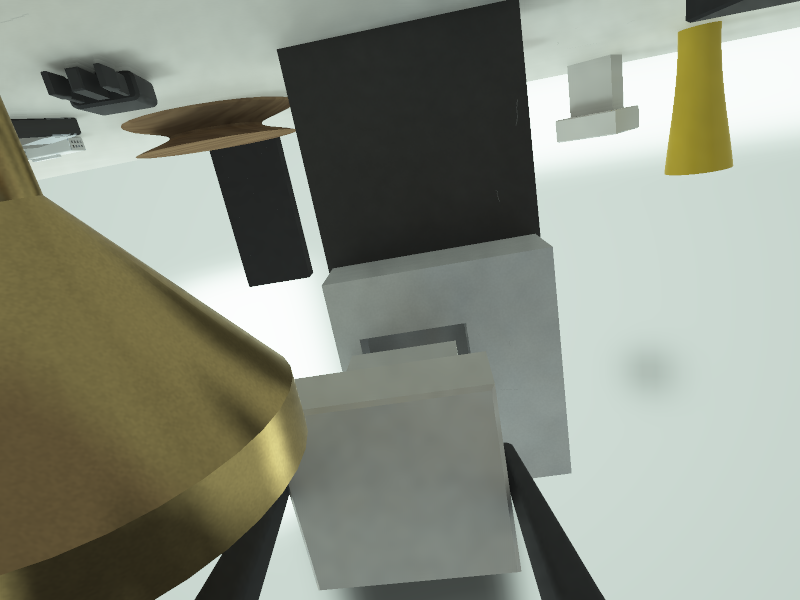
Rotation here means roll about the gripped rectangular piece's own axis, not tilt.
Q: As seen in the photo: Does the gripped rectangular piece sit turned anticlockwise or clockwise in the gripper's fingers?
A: anticlockwise
